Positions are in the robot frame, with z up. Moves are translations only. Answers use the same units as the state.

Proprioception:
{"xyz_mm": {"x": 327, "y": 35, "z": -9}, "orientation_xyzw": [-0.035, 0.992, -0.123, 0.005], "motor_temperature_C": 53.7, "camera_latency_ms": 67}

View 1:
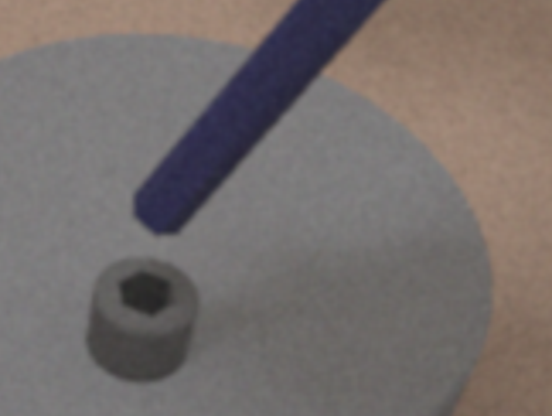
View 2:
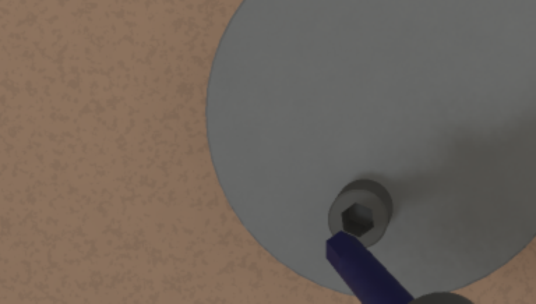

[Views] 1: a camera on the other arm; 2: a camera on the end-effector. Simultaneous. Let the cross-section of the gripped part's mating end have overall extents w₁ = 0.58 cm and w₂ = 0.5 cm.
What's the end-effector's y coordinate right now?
35
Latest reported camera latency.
67 ms
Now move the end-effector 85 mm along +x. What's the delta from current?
{"x": 85, "y": 0, "z": 0}
